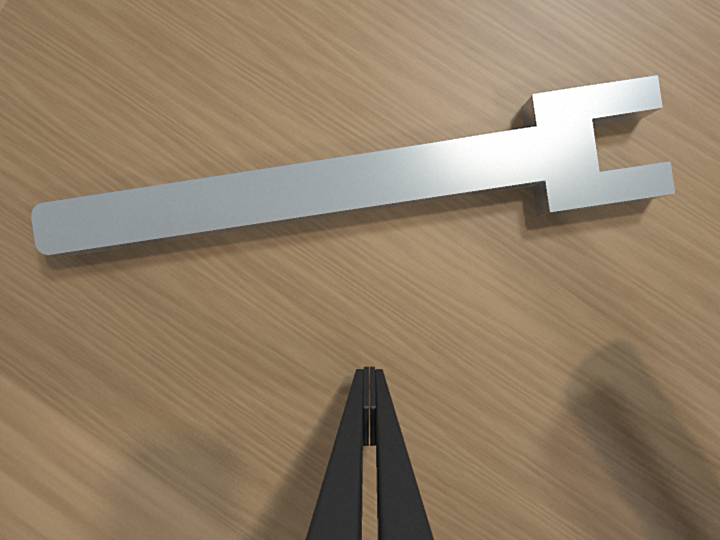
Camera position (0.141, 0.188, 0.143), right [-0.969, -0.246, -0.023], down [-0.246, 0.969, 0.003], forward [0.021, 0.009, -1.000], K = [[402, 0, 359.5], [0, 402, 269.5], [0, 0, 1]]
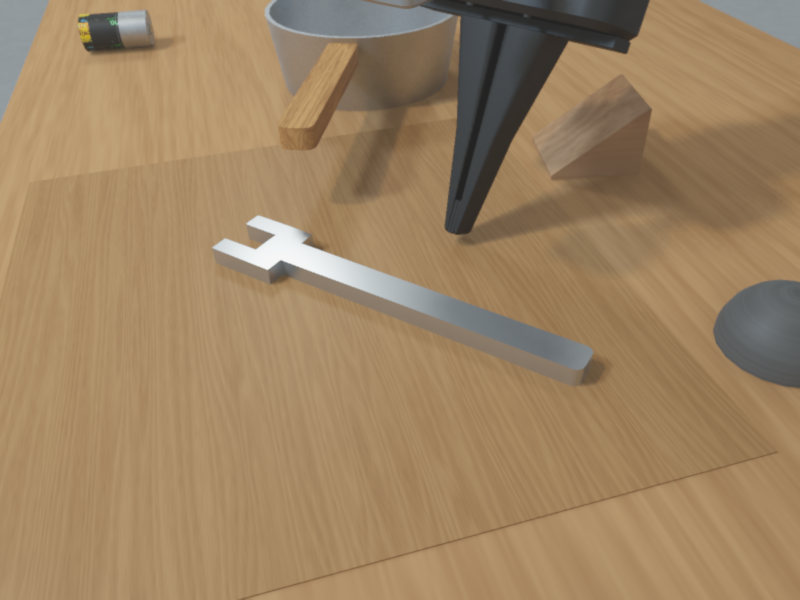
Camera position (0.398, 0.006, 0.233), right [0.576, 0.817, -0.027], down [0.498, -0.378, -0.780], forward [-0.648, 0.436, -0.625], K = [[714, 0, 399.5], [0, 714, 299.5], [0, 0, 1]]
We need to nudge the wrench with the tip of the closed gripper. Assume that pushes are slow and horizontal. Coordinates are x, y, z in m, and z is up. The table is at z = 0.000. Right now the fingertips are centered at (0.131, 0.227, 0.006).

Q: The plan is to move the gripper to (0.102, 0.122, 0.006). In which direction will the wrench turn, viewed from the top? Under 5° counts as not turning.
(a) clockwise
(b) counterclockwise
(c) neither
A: b

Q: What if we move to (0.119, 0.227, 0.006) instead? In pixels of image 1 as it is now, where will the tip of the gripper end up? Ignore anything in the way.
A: (404, 393)

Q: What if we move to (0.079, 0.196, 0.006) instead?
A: (540, 334)
